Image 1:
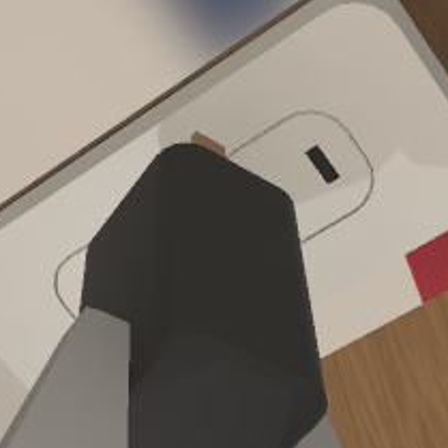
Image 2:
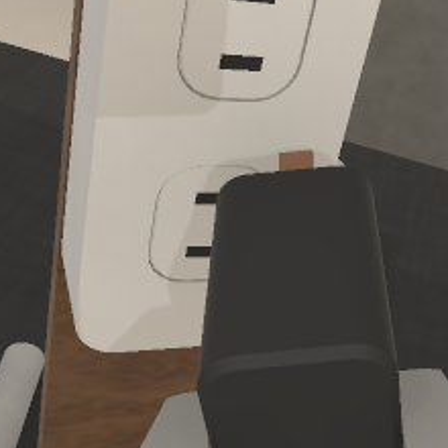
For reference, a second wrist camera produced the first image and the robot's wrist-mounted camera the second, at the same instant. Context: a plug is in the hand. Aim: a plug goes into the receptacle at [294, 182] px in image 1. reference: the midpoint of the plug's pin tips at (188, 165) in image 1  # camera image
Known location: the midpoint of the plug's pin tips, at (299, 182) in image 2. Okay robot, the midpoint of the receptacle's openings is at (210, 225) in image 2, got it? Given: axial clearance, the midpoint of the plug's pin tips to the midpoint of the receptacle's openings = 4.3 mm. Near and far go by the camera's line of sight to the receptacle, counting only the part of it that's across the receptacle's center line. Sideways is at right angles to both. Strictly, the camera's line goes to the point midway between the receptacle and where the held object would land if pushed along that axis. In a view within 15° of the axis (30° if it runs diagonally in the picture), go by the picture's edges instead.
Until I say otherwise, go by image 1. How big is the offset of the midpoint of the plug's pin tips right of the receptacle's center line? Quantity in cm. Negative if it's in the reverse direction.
-1.92
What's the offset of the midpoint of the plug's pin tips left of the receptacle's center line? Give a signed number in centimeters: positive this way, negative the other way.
+1.92
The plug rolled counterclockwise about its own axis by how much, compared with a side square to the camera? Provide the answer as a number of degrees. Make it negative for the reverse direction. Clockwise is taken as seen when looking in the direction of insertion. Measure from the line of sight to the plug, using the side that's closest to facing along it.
-34.0
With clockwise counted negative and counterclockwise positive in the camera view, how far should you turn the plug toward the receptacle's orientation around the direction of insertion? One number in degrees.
-18.4°
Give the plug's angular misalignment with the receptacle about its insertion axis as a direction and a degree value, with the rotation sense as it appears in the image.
anticlockwise 18.4 deg
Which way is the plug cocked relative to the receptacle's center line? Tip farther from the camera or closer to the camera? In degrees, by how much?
8.5 deg closer
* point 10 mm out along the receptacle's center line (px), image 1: (289, 203)
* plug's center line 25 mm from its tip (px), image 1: (190, 252)
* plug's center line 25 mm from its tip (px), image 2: (301, 264)
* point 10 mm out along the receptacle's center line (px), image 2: (222, 257)
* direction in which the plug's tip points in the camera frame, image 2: [-0.07, -0.57, 0.82]
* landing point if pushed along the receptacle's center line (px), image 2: (293, 169)
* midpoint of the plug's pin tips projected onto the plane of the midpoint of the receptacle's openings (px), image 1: (193, 156)
